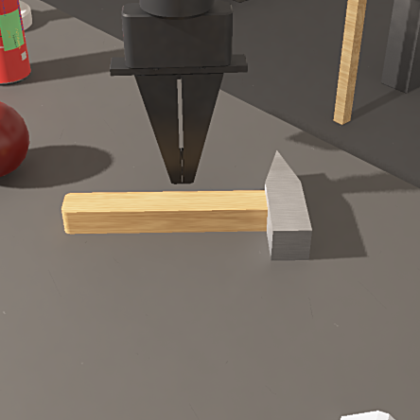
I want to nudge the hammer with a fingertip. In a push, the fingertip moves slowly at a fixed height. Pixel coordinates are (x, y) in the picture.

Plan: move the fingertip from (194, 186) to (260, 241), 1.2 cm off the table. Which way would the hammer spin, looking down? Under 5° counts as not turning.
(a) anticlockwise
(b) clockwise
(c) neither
a
